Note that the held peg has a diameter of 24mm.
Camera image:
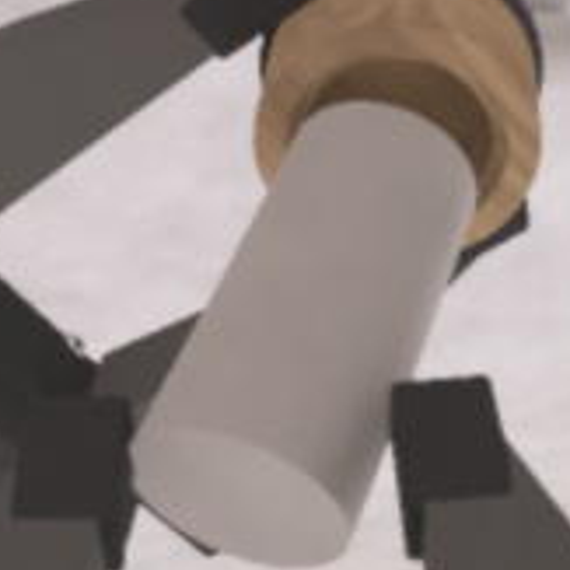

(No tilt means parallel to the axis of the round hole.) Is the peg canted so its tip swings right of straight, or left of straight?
Right
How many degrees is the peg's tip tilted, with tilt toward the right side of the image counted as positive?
14°
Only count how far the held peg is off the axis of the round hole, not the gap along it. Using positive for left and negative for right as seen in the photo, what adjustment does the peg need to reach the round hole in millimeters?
-2 mm
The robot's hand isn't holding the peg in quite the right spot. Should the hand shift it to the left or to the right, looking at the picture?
It should shift it to the right.
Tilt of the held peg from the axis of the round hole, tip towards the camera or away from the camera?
Towards
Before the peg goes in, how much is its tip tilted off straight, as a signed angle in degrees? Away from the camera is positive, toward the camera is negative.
-9°
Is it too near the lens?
No
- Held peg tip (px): (382,177)
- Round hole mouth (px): (396,149)
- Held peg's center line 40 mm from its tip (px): (269,431)
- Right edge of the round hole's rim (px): (492,154)
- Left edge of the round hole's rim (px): (301,143)
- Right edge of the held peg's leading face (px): (476,199)
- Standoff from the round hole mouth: 4 mm
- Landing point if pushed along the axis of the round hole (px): (384,157)
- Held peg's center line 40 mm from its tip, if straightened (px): (363,411)
